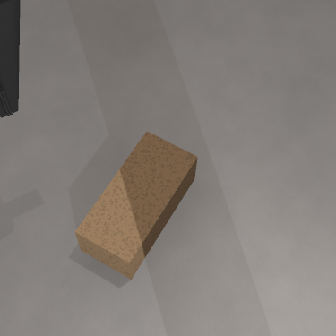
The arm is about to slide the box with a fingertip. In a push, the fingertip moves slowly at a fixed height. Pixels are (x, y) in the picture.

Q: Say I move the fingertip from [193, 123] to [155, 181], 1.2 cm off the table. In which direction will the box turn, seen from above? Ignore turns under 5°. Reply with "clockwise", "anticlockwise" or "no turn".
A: no turn
